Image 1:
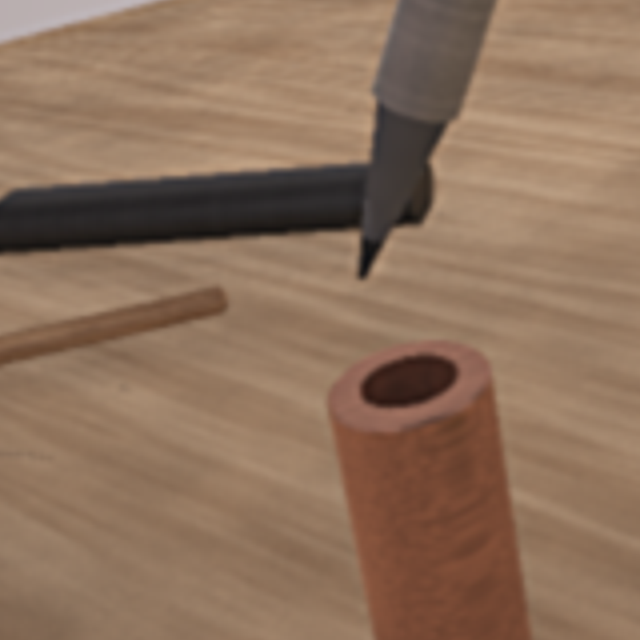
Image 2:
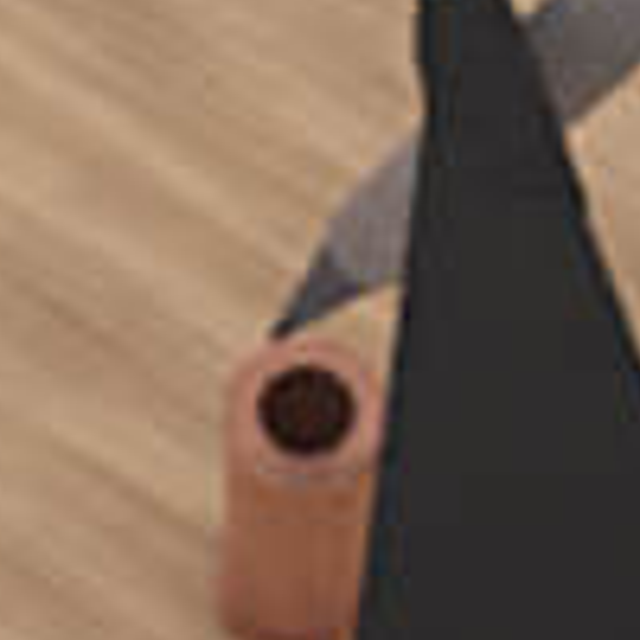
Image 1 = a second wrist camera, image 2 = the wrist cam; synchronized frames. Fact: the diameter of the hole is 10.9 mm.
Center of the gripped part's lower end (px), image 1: [361, 277]
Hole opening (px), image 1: [409, 380]
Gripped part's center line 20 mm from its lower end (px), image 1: [413, 112]
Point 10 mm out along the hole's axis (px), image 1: [395, 298]
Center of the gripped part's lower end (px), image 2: [272, 338]
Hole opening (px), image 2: [306, 410]
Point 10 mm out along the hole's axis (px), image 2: [309, 366]
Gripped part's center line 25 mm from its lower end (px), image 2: [389, 225]
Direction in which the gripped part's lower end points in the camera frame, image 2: [-0.43, 0.53, 0.73]
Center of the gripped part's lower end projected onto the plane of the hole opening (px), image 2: [271, 390]
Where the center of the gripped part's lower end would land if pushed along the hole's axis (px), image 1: [378, 372]
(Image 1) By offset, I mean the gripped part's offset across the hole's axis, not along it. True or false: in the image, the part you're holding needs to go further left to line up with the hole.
False
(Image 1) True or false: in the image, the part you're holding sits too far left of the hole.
True
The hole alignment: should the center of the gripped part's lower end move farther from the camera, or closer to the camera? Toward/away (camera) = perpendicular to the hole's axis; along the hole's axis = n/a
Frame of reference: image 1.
Closer
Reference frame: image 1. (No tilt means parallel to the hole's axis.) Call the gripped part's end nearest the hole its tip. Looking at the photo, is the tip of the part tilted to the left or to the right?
To the left.
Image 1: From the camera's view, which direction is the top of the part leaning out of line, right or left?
Right
